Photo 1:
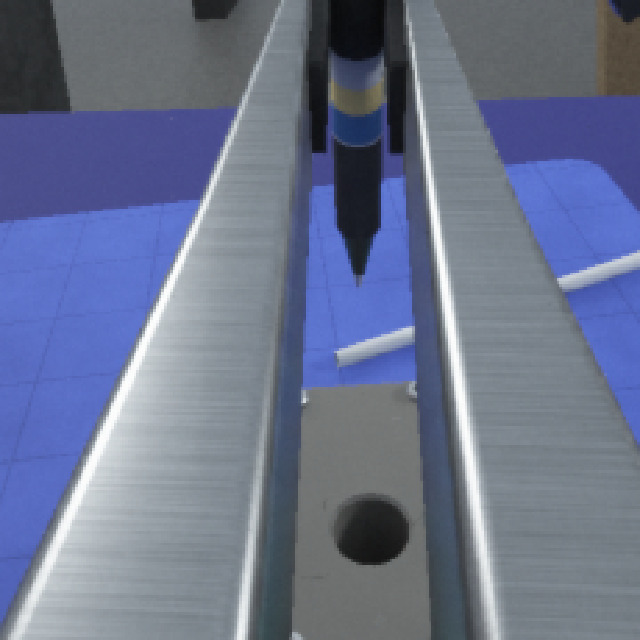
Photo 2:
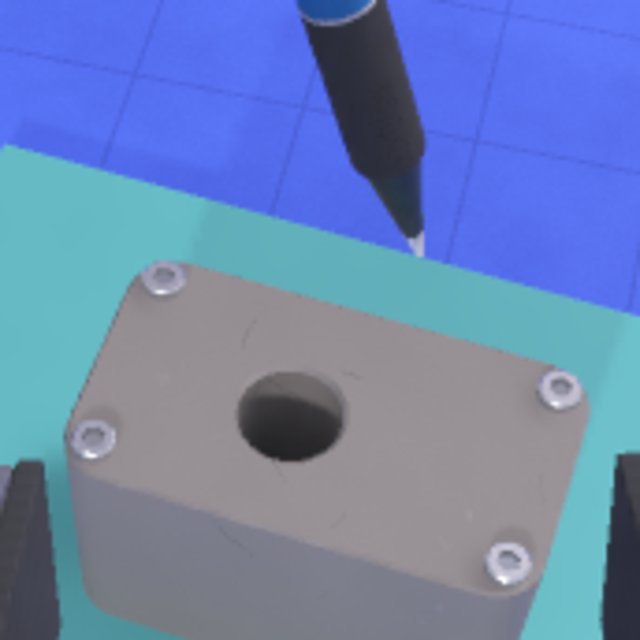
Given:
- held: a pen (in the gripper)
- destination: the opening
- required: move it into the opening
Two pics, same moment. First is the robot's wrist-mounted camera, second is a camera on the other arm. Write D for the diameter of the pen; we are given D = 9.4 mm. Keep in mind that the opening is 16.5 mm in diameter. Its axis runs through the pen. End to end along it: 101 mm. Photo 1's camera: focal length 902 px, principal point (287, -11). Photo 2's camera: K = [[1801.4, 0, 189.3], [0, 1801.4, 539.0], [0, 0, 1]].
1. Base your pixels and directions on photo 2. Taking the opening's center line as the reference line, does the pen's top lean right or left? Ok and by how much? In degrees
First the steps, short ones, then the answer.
Bottom at (420, 254)
30 mm back along its center line: (369, 92)
If it were straight, that would be at (448, 93)
The difference has a component of 77.9 px left
At about 8.75 px/mm, that's 77.9 / 8.75 = 8.9 mm
Its top leans asin(8.9 / 30) = 17° that way, so its bottom points right
=> 17 deg left
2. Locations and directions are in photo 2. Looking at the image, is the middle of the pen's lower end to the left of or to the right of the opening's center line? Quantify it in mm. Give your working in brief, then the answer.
Bottom at (420, 254), opening at (290, 413)
Gap along the axis ≈ 49.1 mm
Pushed straight in, it lands at (386, 451)
Its miss has a component of 100.4 px right
Scale that way ≈ 6.52 px/mm
Offset = 100.4 / 6.52 = 15.4 mm
=> 15.4 mm right
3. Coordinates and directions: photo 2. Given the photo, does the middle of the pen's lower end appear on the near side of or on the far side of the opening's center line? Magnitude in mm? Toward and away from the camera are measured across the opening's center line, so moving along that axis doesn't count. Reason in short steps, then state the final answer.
Photo 2: bottom at (420, 254), opening at (290, 413)
Photo 1: bottom at (358, 285), opening at (370, 527)
Let g be the gap along the axis, d the offset away from photo 2's camera, and s the offset to the right in photo 2
s ≈ 15.4 mm
In photo 2 it looks 21.6 mm out along the axis: 0.54 g + 0.84 d - 0.04 s = 21.6
In photo 1 it looks 44.8 mm out along the axis: 0.67 g - 0.13 d + 0.73 s = 44.8
Solving: g = 49.1 mm, d = -5.1 mm
=> 5.1 mm to the near side
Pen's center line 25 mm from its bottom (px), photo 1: (358, 205)
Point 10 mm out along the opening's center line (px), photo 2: (292, 377)
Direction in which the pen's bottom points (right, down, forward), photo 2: [0.30, 0.49, 0.82]
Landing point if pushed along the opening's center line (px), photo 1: (373, 467)
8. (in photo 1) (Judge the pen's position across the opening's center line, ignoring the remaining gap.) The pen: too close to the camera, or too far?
Too far
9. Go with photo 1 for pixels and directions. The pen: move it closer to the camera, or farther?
Closer
